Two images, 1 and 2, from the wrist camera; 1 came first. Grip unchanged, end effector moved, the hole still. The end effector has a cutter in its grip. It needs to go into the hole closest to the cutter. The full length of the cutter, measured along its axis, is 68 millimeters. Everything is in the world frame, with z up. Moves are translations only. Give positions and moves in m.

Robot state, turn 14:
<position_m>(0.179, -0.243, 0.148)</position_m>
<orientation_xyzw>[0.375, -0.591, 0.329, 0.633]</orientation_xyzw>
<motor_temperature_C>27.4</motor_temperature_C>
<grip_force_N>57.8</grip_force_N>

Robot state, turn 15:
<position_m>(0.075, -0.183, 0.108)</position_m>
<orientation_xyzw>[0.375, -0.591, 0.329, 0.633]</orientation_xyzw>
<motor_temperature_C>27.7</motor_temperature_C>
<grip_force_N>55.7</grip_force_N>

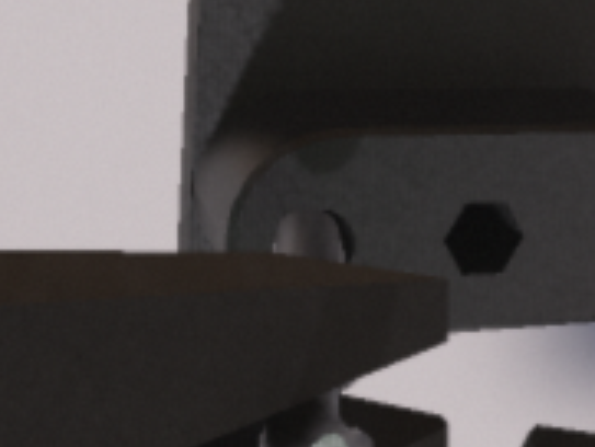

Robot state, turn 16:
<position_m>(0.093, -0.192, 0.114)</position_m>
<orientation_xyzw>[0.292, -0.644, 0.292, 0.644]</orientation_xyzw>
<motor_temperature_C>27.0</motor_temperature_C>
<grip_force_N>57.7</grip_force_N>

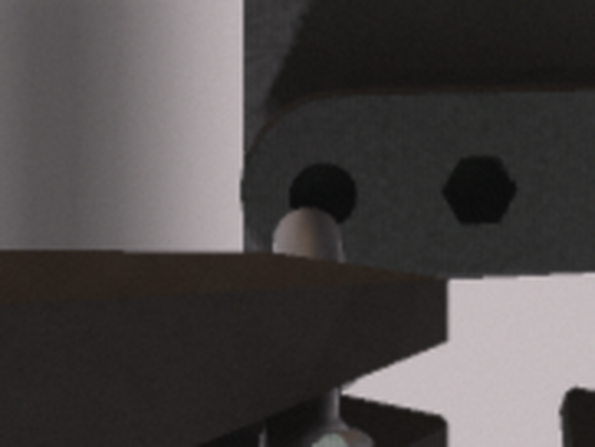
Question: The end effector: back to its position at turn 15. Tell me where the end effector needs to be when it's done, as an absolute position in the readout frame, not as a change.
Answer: (0.075, -0.183, 0.108)
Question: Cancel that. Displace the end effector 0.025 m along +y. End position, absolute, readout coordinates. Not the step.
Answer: (0.093, -0.167, 0.114)
